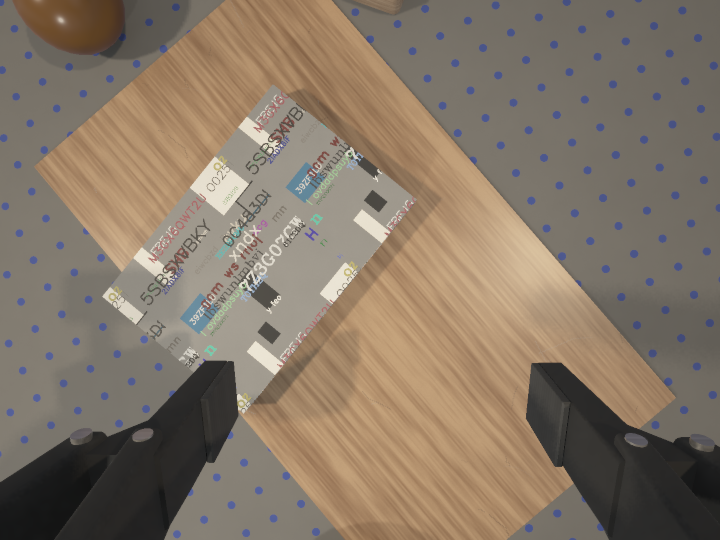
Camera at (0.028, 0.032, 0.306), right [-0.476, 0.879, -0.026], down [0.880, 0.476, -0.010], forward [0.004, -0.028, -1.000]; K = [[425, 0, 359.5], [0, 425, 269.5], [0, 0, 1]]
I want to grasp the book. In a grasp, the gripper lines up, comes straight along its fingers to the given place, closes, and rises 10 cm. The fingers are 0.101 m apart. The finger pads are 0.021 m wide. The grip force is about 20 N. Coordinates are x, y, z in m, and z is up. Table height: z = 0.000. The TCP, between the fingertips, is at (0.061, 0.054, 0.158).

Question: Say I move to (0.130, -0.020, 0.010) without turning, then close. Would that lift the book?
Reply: No.

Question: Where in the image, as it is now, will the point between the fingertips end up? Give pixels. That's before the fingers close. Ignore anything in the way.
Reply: (236, 367)

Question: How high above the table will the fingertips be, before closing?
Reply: 0.010 m

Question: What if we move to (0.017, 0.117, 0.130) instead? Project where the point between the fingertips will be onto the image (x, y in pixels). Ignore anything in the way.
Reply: (565, 350)

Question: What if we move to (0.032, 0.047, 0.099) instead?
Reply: (392, 296)
